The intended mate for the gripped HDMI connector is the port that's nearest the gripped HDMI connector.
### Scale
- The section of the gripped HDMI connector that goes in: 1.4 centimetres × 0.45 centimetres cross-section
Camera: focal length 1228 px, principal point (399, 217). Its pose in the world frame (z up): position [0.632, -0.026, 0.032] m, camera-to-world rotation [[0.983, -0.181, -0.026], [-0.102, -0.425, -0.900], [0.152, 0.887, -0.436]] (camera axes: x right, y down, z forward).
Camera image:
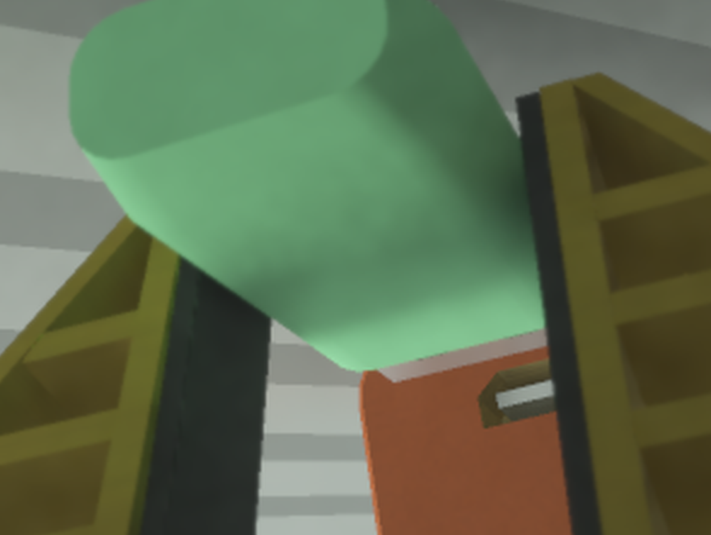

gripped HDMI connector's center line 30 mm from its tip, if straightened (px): (330, 141)
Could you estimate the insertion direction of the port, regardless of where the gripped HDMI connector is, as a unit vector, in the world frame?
[0.21, -0.98, 0.00]
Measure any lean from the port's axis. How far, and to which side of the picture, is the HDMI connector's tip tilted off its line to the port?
2° to the right
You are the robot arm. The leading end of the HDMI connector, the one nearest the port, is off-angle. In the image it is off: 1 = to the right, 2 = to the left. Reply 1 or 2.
1
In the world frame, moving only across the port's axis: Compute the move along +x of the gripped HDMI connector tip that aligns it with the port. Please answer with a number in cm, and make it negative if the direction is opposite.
0.0
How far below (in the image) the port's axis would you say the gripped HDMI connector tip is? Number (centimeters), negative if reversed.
0.3
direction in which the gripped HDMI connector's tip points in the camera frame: [0.34, 0.37, 0.87]
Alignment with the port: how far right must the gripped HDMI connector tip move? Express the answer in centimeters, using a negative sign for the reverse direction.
0.0
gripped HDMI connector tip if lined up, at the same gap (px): (479, 284)
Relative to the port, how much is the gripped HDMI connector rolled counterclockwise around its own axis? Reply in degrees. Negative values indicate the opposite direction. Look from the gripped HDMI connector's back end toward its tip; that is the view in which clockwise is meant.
-1
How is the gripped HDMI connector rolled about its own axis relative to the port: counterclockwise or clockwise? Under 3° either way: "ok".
ok
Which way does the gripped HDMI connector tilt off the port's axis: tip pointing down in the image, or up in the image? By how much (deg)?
0°
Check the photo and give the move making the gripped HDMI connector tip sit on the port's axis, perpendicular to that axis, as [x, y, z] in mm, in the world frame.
[0.2, 0.0, -3.4]
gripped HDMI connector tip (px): (485, 329)
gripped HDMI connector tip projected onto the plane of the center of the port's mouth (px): (561, 420)
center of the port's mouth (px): (555, 384)
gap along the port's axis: 2.7 cm
